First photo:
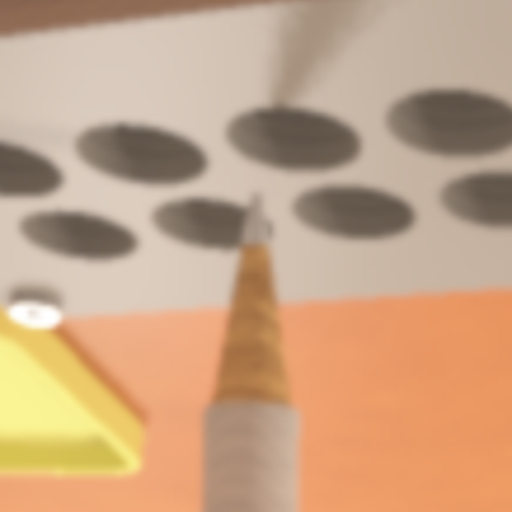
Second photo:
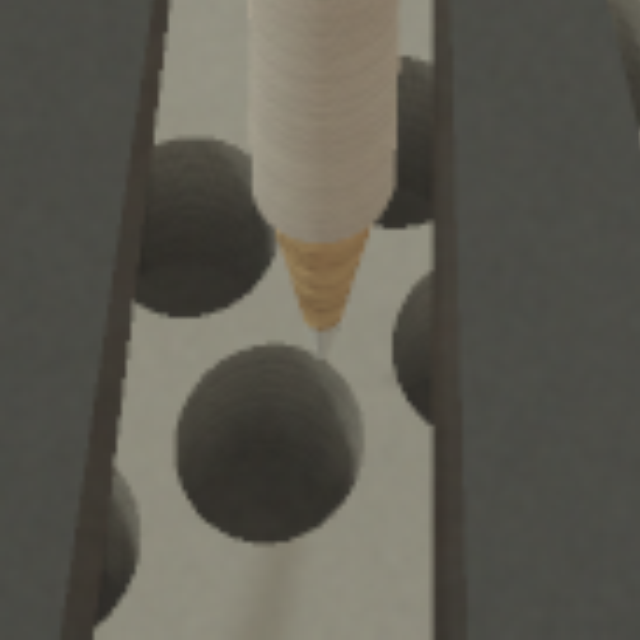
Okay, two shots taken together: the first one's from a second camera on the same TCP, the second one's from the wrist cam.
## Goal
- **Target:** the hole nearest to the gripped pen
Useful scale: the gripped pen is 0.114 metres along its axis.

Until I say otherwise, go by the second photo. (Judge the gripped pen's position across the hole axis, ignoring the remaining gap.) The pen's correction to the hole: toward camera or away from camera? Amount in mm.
Toward camera, 4.9 mm.

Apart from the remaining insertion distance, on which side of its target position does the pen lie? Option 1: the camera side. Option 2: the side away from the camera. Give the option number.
2

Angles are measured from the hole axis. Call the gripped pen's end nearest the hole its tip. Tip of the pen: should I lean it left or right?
Left.

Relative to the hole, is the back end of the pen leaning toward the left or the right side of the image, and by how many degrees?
Toward the left side, 4 degrees

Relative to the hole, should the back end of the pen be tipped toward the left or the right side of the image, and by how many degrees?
Toward the right side, 4 degrees

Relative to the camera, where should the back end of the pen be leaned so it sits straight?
Toward the camera

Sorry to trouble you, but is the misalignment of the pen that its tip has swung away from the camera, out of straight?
No

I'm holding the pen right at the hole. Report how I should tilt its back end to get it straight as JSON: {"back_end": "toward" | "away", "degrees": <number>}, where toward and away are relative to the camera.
{"back_end": "toward", "degrees": 9}

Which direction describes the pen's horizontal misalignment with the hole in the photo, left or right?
Right

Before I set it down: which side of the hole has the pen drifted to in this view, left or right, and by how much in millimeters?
Right, 2.8 millimeters
